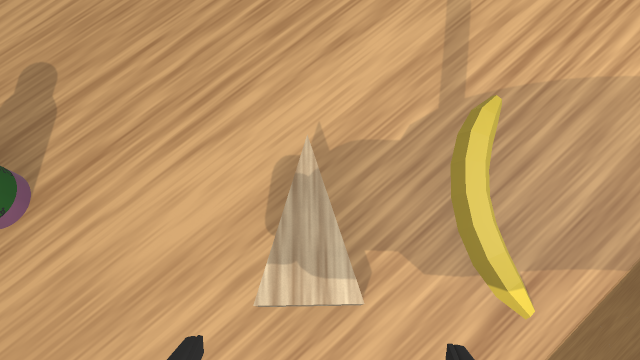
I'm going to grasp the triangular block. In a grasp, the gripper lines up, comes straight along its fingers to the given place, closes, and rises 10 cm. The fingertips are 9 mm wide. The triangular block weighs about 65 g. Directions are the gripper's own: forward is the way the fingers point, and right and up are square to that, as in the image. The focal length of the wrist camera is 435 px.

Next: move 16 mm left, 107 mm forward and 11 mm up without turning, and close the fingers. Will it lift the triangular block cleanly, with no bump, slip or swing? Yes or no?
No

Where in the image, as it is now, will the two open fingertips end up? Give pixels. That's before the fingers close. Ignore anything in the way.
(225, 216) and (379, 221)

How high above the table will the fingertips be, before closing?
31 mm
